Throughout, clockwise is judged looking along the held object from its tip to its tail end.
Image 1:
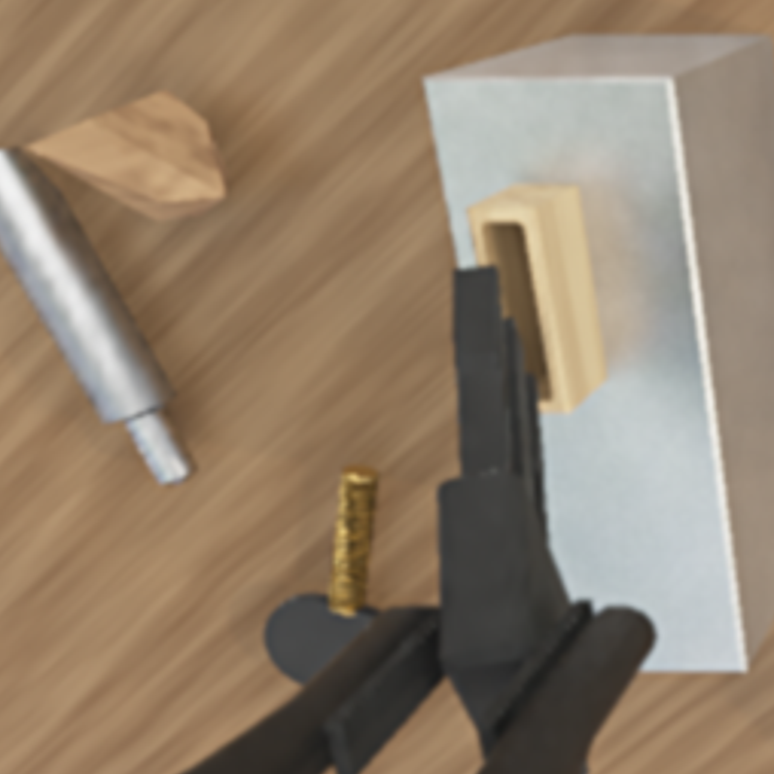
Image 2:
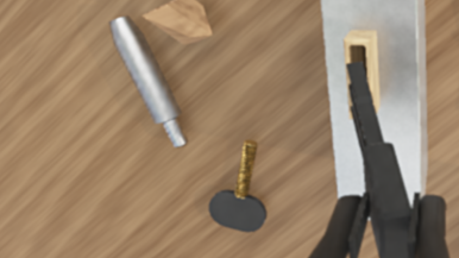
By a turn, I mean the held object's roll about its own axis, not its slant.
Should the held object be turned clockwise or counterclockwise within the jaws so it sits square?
Clockwise
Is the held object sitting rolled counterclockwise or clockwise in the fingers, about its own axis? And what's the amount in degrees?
4° counterclockwise
